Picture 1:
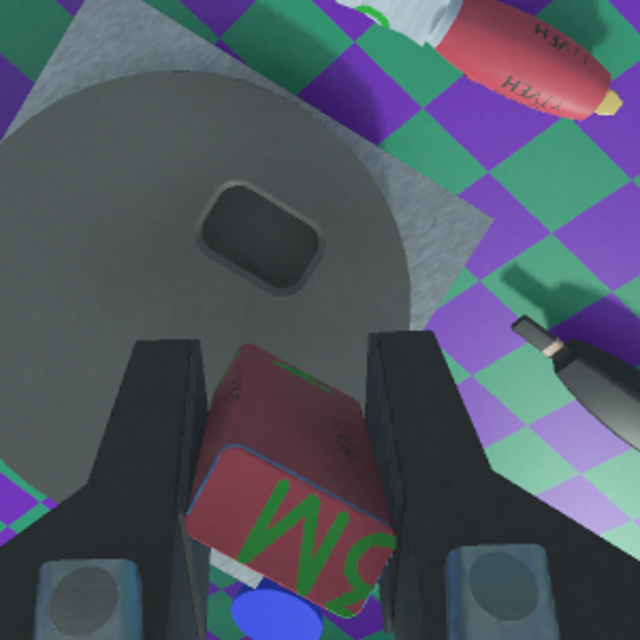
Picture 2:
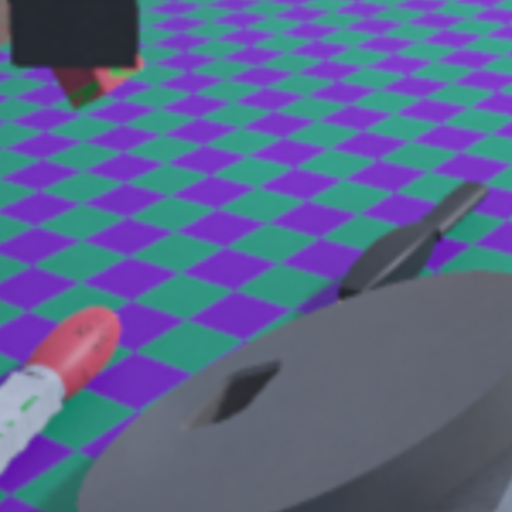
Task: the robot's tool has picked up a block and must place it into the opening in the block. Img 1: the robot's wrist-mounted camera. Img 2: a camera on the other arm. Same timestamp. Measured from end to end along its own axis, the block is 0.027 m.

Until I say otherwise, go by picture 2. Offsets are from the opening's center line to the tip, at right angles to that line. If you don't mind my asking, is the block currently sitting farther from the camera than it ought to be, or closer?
farther
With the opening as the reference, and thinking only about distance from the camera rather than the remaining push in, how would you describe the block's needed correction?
Closer to the camera
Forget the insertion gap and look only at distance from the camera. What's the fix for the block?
Move it toward the camera.
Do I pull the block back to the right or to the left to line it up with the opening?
left
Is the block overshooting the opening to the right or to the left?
right
